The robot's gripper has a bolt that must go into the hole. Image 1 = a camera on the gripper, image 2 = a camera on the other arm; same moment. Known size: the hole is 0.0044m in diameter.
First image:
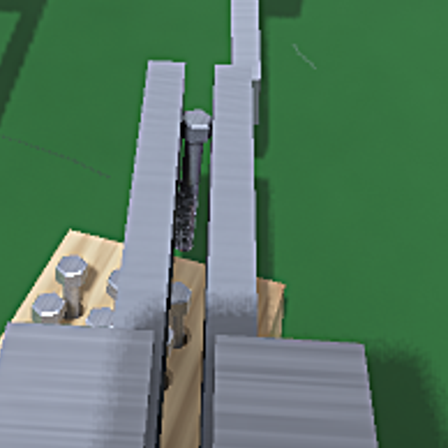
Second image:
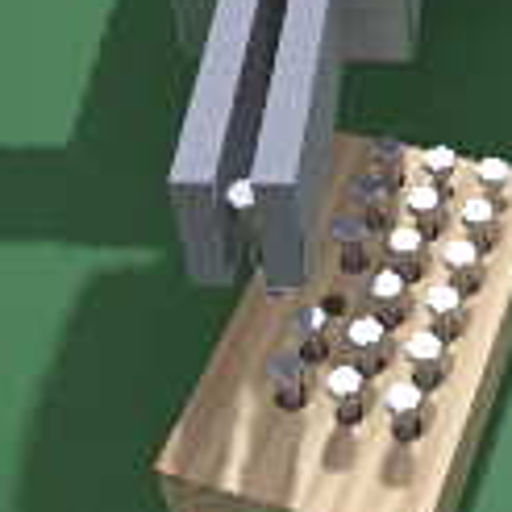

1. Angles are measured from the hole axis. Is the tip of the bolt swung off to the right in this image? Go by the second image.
Yes.
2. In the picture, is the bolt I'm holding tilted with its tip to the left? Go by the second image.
No
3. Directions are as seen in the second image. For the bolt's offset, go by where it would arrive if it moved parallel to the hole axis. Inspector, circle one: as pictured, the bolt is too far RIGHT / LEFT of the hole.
Left
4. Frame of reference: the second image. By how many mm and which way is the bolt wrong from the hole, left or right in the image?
8.7 mm left
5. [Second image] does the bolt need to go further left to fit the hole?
no
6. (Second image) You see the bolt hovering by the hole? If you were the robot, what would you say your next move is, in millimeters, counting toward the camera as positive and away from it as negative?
-11.9 mm
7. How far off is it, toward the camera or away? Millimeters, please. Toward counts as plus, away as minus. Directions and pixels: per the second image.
+11.9 mm
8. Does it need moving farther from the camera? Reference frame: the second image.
Yes.
